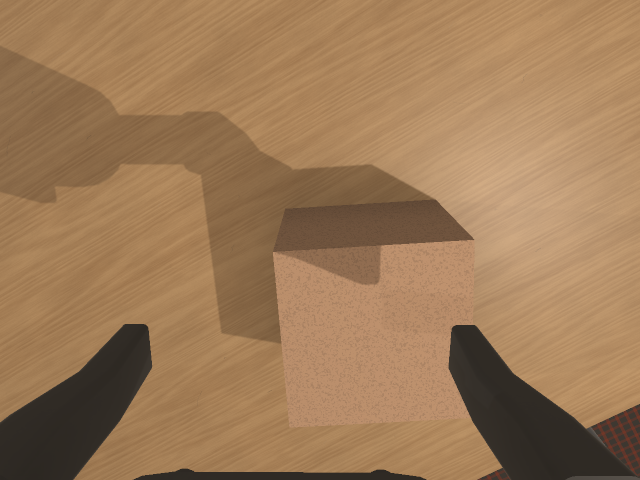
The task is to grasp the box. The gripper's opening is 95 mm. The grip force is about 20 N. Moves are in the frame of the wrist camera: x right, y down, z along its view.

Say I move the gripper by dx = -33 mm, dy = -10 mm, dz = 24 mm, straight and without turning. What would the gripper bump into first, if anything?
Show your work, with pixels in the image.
Path of the gripper's tip: [300, 348] to [211, 307]
Height above the table: 124 mm to 98 mm
Nothing is in the way.
Answer: Nothing

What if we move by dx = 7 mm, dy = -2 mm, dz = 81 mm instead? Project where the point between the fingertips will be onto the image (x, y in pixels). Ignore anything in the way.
[321, 307]

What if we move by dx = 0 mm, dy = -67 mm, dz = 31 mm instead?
[303, 154]

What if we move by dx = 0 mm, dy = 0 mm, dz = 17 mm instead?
[301, 338]

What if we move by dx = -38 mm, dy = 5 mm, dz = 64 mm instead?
[219, 328]

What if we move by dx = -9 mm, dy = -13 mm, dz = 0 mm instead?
[270, 308]

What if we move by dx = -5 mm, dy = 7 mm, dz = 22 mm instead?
[289, 355]

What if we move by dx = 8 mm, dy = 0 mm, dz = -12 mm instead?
[326, 356]

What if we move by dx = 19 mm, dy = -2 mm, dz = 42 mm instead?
[351, 322]
